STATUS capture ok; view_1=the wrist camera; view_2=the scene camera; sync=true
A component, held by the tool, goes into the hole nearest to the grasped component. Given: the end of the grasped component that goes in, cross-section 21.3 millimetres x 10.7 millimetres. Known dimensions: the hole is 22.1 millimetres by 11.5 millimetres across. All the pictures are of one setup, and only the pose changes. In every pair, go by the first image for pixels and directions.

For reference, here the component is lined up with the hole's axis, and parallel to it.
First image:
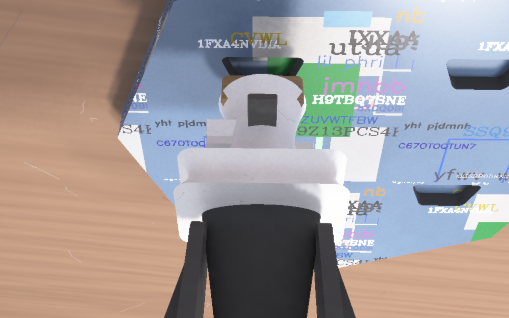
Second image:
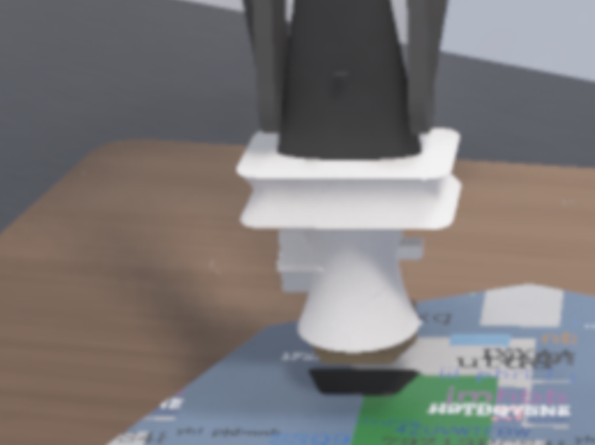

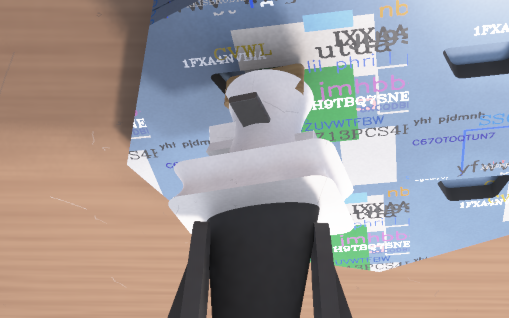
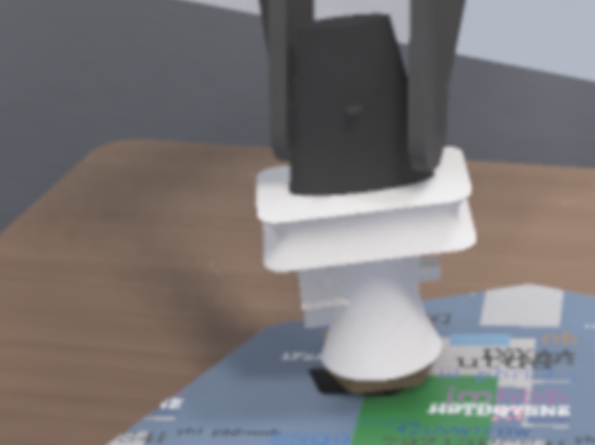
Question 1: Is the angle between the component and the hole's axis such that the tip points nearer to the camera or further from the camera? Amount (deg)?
Nearer, 3°

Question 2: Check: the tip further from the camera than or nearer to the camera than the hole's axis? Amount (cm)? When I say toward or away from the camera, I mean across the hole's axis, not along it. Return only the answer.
Nearer, 0.17 cm

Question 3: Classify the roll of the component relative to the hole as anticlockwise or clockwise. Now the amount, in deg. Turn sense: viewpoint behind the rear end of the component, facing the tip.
Anticlockwise, 11°

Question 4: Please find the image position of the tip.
[270, 82]

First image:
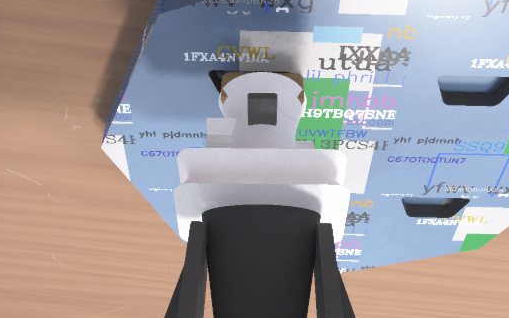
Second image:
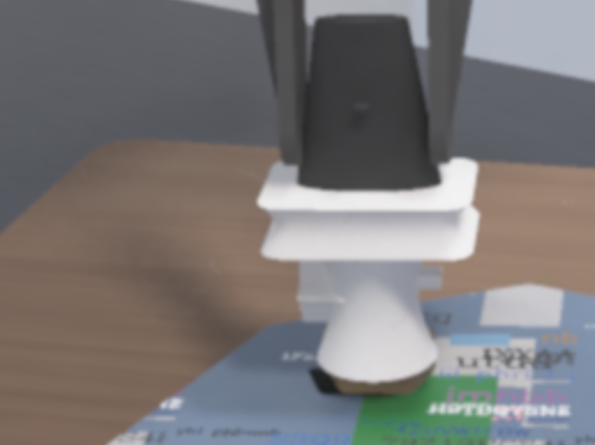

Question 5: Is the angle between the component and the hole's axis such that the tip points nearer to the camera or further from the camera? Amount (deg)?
0°

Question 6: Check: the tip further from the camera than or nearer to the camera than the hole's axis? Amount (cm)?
Nearer, 0.01 cm

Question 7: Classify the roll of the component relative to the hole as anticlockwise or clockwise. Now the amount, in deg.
Anticlockwise, 1°

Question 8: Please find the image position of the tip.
[262, 86]

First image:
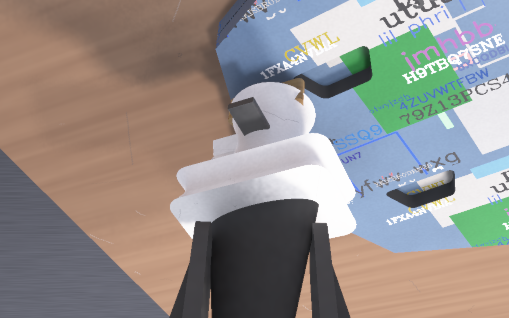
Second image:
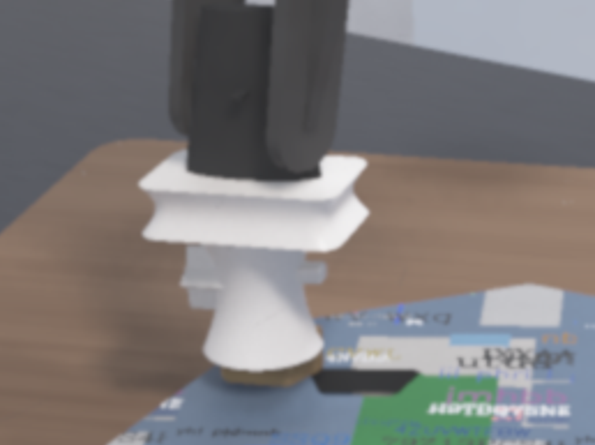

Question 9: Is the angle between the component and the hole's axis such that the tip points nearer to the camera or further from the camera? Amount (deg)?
Further, 3°

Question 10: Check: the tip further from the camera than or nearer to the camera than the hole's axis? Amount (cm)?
Further, 0.83 cm

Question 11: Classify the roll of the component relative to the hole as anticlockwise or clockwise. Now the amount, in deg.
Clockwise, 9°

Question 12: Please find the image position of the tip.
[273, 100]

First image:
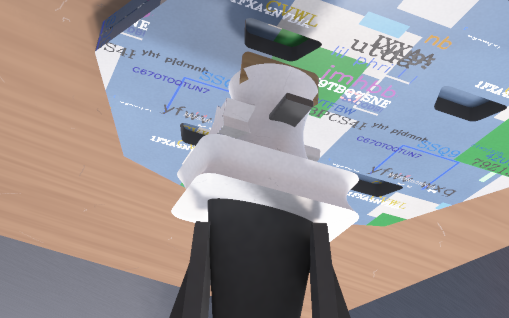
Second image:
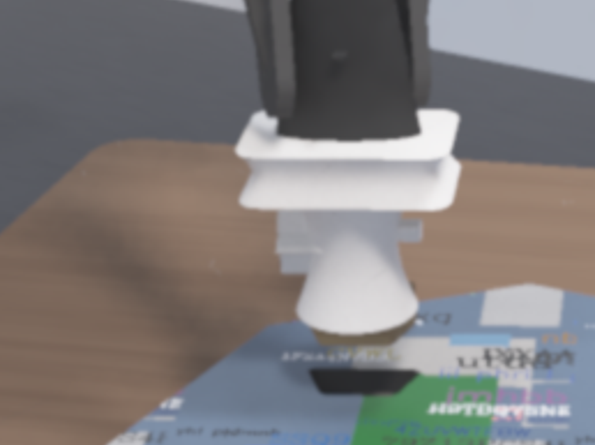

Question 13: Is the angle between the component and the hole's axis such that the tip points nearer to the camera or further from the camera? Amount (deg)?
0°

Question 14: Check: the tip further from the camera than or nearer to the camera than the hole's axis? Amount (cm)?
Further, 0.03 cm

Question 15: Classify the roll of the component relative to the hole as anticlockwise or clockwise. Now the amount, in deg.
0°

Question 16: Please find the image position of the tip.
[274, 73]

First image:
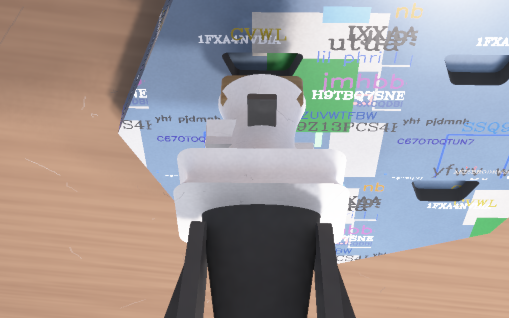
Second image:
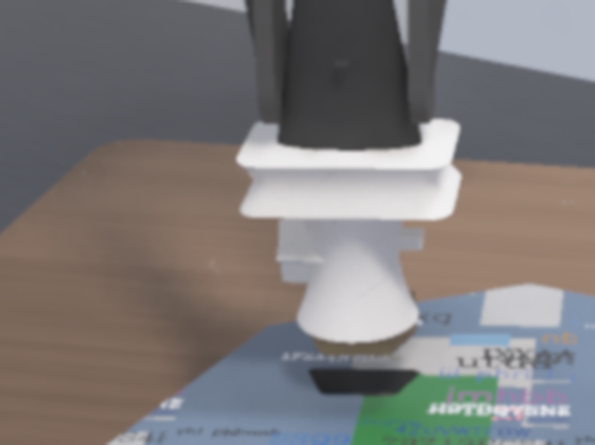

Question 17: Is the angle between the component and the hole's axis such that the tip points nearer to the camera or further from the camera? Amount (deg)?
0°

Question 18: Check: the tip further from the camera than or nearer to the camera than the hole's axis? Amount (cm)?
0.00 cm

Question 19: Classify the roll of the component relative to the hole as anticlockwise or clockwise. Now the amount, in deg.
0°

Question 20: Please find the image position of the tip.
[262, 89]
